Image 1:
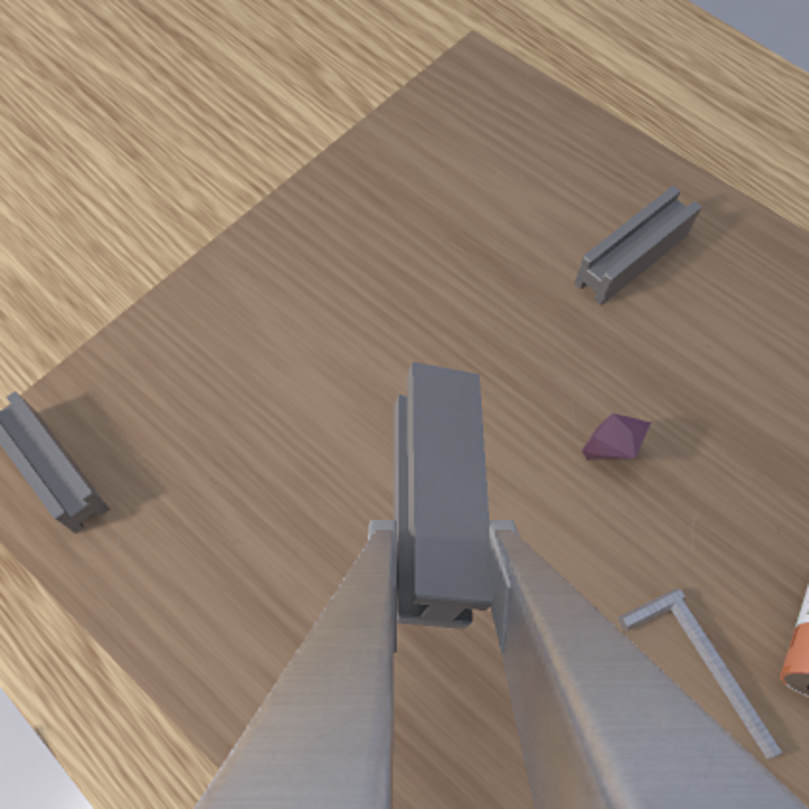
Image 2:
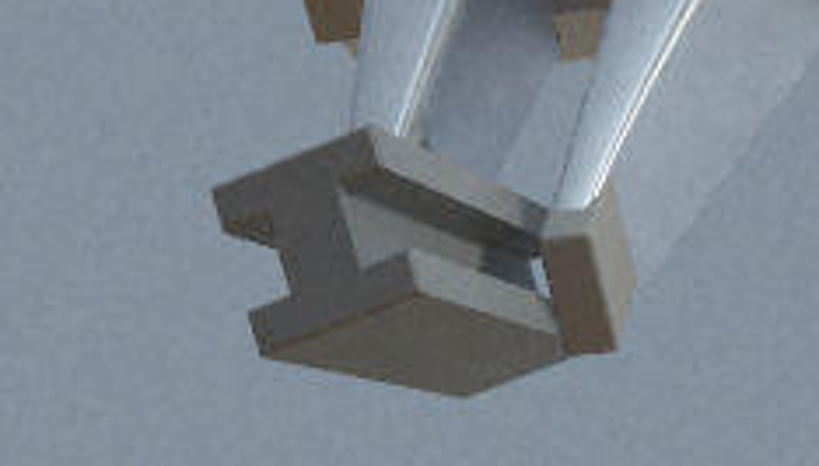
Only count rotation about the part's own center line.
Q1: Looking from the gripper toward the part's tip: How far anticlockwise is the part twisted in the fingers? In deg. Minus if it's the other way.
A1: -15
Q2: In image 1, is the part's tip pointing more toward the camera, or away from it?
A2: away
